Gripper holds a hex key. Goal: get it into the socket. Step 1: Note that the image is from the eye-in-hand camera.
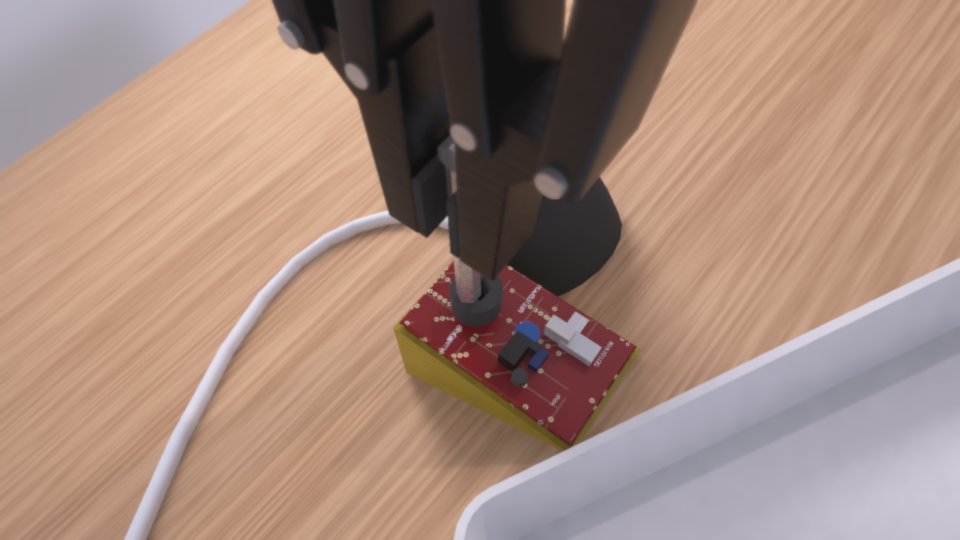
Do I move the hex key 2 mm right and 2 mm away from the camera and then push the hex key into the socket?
No. Tilt the hex key's tail end 3 degrees towards the camera, pivoting on its tip. Then make that move, and guide it straight in.
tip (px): (468, 294)
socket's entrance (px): (476, 288)
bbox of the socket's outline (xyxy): [464, 278, 488, 299]
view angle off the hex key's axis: 30 degrees
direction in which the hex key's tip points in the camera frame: [0.01, 0.53, 0.85]
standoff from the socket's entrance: 2 mm
